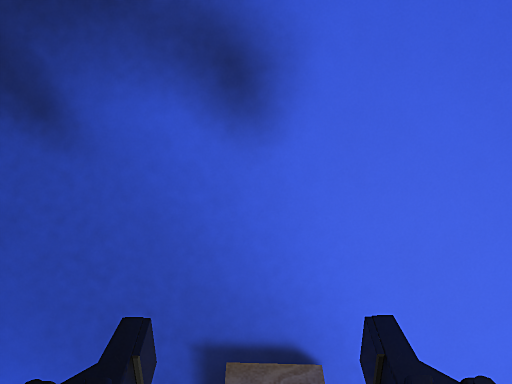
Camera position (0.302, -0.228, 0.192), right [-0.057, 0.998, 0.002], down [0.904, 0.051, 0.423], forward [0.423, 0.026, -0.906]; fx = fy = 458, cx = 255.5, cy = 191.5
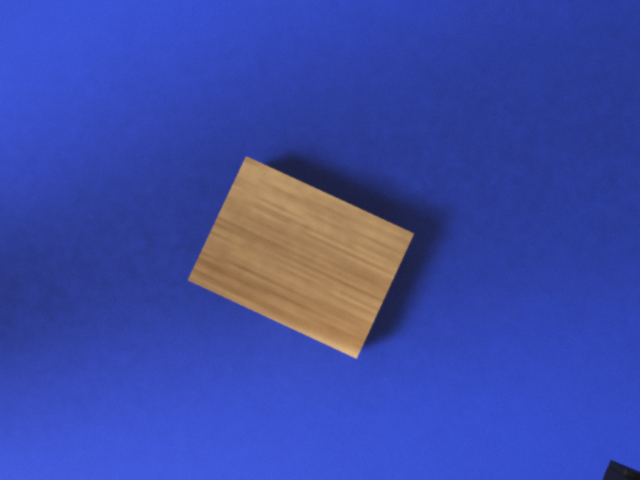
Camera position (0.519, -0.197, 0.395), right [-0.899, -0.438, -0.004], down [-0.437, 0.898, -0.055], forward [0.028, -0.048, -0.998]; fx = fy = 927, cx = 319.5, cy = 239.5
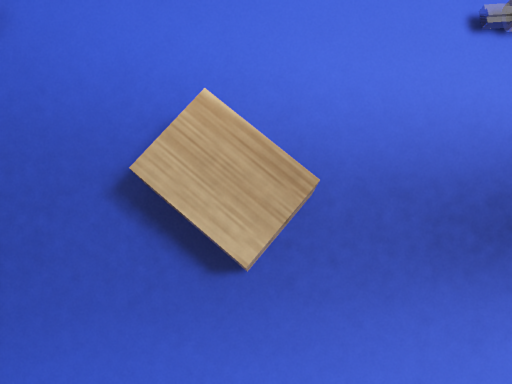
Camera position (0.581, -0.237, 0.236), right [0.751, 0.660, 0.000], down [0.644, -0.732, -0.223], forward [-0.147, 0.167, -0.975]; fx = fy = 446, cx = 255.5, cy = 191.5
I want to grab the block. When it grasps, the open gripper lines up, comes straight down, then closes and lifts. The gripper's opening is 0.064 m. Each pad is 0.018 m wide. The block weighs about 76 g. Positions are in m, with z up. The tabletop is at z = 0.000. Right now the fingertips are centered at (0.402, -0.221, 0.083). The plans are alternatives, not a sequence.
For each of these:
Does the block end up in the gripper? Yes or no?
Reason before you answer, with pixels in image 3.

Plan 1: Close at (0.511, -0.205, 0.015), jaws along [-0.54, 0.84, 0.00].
Open fingertips: (183, 216) and (205, 98)
Their height above the table: 0.015 m
Way in: a finger hits the block at (195, 213).
Answer: No

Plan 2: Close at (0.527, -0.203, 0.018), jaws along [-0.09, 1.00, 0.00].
Open fingertips: (180, 221) and (257, 123)
Their height above the table: 0.018 m
Way in: clear.
The fingers overlap it by 0.015 m from their tips.
Width at the pads: 0.054 m
Once gripped, the pads press on it head-on.
Weight: about 76 g
Center of mass: (226, 182), 0.006 m horizontally from the middle of where it's gripped
The pads can hold that.
Answer: Yes
